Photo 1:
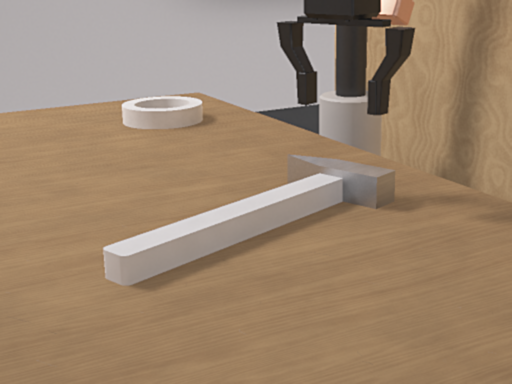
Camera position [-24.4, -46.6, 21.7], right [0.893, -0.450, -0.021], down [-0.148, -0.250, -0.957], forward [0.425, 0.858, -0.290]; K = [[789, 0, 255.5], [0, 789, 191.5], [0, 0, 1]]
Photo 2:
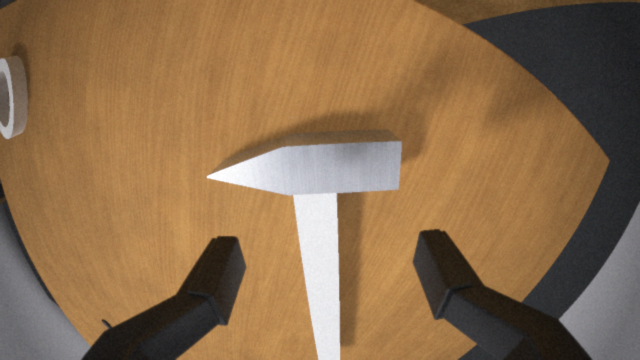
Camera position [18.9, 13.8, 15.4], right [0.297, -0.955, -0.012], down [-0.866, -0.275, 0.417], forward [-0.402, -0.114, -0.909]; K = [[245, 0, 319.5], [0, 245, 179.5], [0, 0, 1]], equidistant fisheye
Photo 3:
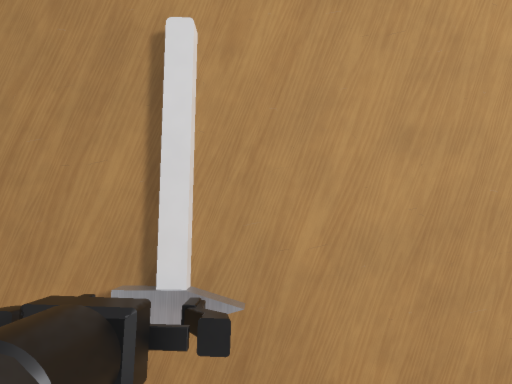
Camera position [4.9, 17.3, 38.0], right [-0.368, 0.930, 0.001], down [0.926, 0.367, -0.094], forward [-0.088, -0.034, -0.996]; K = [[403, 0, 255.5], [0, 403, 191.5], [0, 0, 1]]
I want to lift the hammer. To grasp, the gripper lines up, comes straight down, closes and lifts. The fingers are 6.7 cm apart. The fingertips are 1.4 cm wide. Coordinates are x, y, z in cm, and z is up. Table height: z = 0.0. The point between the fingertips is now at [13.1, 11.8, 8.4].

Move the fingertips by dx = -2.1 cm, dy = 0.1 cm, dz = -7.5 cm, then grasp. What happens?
It's held firmly, and lifts cleanly.

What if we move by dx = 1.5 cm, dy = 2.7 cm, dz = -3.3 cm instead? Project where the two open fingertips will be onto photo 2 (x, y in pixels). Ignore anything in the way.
[213, 168] and [355, 162]

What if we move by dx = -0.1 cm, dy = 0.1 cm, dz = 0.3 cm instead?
[237, 258] and [414, 254]

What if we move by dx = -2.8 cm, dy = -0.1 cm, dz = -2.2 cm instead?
[249, 262] and [378, 260]

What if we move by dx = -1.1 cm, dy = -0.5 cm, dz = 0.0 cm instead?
[251, 273] and [413, 268]
